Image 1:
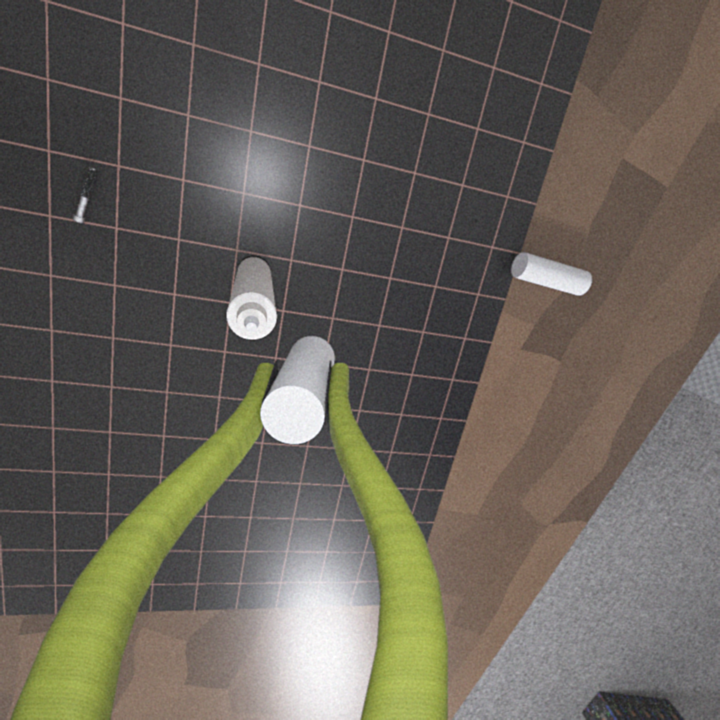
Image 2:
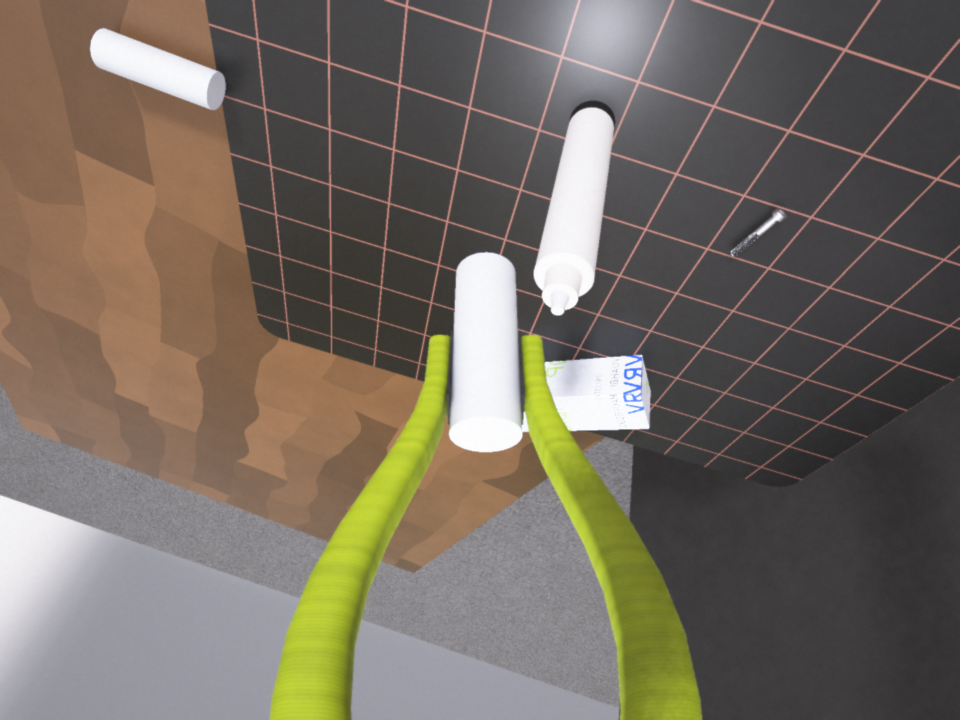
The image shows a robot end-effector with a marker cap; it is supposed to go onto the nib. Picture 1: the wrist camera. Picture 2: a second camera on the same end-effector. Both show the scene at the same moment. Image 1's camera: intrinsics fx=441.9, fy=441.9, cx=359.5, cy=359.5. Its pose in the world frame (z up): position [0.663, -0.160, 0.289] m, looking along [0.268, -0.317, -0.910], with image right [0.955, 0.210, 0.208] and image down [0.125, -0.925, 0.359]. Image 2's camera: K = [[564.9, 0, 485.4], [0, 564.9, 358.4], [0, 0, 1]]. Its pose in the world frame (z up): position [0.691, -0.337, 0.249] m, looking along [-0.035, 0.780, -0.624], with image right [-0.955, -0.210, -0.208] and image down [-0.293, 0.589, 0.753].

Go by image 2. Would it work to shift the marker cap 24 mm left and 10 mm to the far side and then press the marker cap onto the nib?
Not yet. That move goes the wrong way. Tilt the marker cap's tail end 12.4 deg left and 2.2 deg to the near side, pivoting on its leading end. Shift the marker cap 24 mm right and 10 mm to the far side. Then guide it straight on.
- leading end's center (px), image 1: (312, 357)
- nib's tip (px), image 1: (251, 327)
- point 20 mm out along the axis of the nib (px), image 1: (250, 344)
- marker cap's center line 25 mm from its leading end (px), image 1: (304, 379)
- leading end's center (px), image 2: (485, 273)
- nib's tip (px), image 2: (557, 310)
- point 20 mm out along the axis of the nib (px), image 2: (548, 358)
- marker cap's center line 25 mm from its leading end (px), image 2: (485, 339)
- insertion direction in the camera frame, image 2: [0.21, -0.75, 0.62]
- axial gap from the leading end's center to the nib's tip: 2 mm
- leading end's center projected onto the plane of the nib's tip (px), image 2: (487, 268)
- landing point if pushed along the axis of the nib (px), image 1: (311, 355)
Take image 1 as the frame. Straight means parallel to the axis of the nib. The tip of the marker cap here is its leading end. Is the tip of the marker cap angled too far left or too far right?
Too far right
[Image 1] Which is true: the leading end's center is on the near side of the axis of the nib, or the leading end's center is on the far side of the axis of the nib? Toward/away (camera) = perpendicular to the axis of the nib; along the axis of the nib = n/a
far side
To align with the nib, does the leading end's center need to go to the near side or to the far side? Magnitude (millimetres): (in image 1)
15 mm to the near side
